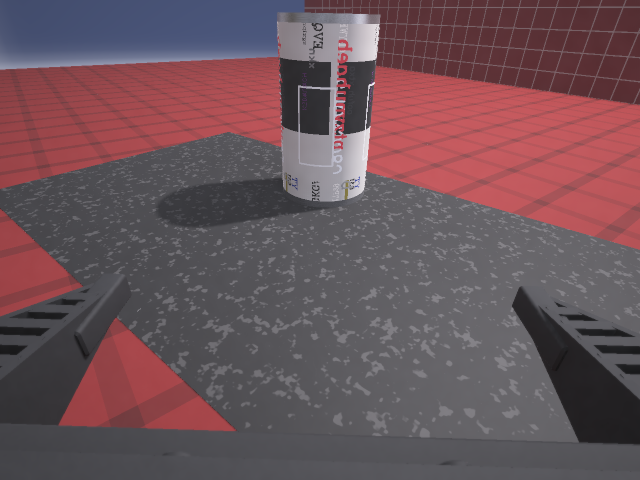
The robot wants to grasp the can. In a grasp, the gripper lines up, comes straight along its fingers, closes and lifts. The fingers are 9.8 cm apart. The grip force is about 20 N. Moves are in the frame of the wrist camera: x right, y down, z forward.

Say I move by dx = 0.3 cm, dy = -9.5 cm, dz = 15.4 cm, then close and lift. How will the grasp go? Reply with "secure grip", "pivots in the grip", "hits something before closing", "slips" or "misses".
slips

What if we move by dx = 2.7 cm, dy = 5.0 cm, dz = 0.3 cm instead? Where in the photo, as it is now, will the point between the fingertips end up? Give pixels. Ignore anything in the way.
(425, 479)

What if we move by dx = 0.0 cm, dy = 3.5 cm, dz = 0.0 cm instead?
(321, 426)

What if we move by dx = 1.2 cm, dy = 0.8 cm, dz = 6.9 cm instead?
(347, 287)

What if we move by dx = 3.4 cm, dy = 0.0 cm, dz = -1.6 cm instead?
(481, 300)

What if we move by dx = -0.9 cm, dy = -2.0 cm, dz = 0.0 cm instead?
(286, 210)

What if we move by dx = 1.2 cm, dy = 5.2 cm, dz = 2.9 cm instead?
(356, 433)

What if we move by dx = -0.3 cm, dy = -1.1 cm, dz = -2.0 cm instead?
(305, 248)
